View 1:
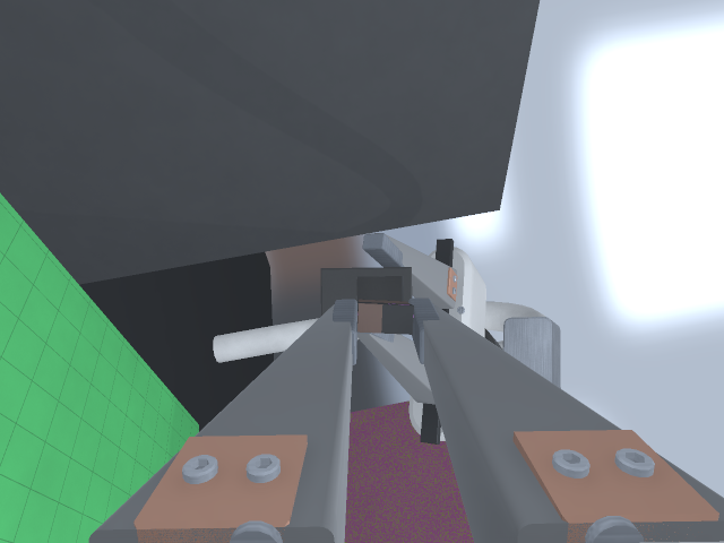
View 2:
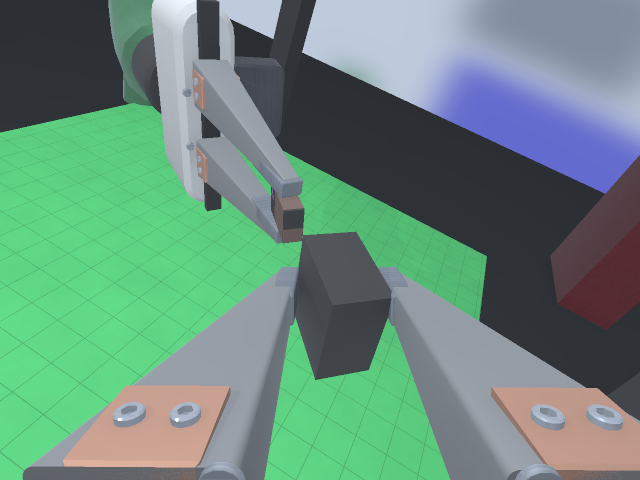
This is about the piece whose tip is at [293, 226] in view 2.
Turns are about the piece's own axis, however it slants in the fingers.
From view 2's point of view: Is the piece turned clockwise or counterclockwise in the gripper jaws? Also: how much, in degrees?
4° counterclockwise
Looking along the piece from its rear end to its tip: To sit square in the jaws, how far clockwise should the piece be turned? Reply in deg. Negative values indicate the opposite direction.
-4
